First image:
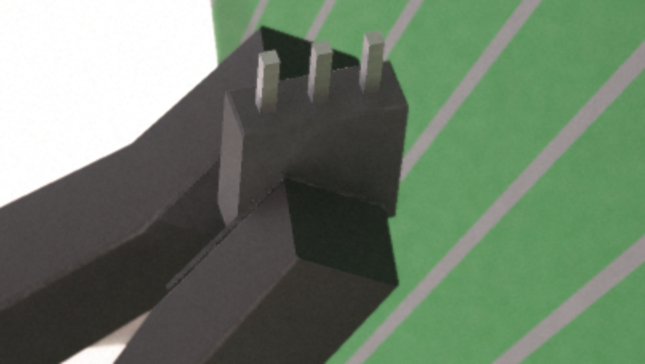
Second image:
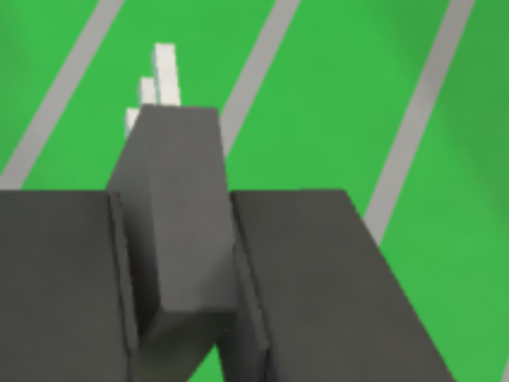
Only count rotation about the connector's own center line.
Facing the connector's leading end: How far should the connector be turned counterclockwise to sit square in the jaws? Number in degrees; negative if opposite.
-9
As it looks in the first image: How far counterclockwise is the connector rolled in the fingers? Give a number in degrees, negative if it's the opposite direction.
9
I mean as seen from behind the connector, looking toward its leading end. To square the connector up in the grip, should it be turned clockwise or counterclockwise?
counterclockwise
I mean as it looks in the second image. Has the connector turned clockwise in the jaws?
yes
